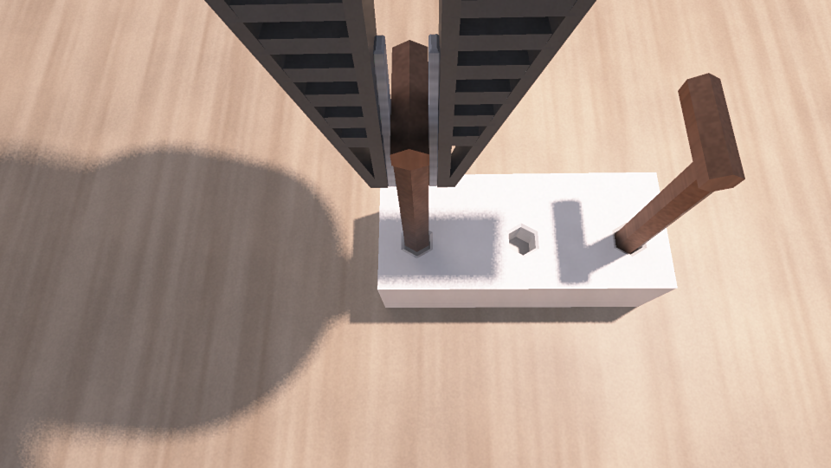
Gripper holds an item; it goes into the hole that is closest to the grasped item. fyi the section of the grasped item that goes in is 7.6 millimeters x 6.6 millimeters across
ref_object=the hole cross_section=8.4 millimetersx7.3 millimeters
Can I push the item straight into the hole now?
Yes. It's lined up and straight, so slide it straight in.
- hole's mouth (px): (416, 241)
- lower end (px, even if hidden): (417, 239)
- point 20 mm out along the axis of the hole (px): (414, 214)
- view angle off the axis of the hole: 19°
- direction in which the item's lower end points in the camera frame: [0.03, 0.34, 0.94]
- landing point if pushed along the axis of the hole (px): (417, 241)
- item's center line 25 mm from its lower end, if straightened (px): (414, 203)
